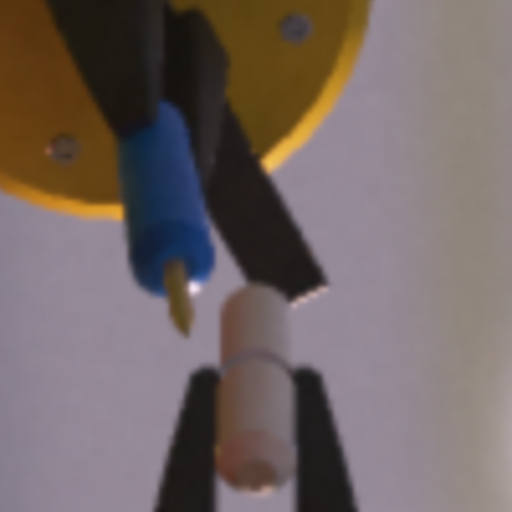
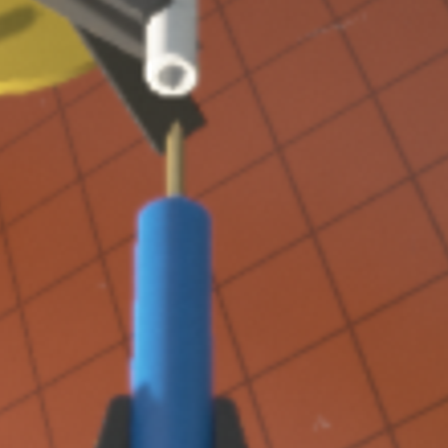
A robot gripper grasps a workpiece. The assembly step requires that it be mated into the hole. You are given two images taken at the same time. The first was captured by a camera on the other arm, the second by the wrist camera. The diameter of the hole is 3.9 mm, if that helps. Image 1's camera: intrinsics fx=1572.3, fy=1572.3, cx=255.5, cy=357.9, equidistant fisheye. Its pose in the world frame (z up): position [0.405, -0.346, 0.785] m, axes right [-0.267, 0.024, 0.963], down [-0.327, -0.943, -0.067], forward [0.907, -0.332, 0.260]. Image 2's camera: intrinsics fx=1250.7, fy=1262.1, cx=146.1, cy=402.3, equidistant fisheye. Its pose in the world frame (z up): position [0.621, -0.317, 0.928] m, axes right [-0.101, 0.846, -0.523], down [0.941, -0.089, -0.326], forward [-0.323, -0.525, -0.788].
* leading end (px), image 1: [186, 336]
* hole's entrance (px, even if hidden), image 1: [255, 312]
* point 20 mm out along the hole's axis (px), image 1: [255, 209]
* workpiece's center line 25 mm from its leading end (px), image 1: [165, 222]
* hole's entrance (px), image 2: [172, 76]
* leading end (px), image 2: [176, 121]
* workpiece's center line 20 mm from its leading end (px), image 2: [174, 247]
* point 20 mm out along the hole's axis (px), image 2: [170, 184]
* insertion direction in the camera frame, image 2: [0.03, -0.78, 0.63]
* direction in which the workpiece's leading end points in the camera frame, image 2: [0.02, -0.86, 0.51]
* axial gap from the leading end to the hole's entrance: 0 mm
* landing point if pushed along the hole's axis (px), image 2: [176, 120]
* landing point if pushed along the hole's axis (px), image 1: [186, 337]

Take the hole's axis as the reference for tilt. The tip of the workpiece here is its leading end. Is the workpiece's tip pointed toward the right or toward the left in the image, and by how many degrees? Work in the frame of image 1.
Toward the right, 7°

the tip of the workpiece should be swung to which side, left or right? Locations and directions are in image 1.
left

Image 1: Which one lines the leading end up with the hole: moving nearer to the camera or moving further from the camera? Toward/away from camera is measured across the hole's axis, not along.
nearer

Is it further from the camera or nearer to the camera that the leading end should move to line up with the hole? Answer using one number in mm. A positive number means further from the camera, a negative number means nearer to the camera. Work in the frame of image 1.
-3

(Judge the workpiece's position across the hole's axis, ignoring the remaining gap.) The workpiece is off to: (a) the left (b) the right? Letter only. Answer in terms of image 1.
a

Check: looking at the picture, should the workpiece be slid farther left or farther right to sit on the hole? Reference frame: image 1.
Farther right

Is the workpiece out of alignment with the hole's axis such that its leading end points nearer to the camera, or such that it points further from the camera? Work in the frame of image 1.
nearer

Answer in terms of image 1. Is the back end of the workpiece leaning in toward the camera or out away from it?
away

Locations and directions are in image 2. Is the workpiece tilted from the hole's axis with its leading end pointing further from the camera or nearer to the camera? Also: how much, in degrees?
nearer, 8 degrees

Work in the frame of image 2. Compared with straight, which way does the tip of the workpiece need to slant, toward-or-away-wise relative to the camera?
Away from the camera

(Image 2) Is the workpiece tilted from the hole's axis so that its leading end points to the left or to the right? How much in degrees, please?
0 degrees
